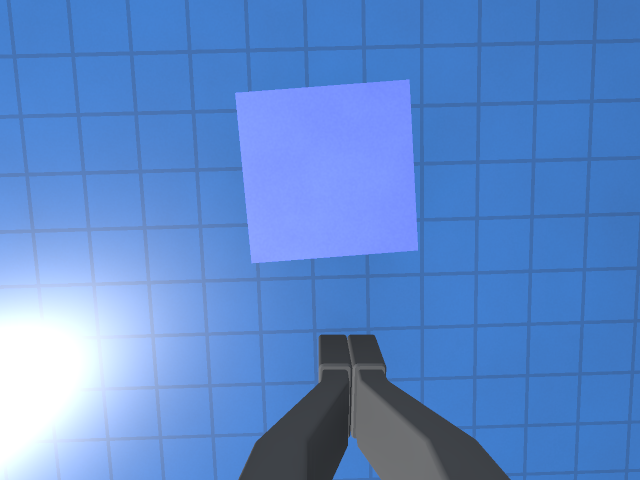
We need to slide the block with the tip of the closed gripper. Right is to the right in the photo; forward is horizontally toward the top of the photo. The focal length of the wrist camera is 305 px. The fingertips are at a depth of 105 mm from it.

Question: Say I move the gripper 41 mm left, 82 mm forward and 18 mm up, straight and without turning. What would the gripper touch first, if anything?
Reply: The block

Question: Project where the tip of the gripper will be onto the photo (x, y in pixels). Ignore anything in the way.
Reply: (199, 99)

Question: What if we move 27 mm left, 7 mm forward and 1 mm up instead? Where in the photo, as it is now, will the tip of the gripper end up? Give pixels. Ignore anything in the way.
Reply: (267, 348)

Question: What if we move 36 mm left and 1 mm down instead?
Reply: (242, 366)

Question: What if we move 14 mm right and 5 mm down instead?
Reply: (382, 360)

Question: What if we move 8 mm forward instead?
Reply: (346, 344)

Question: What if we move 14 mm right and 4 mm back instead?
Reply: (387, 376)
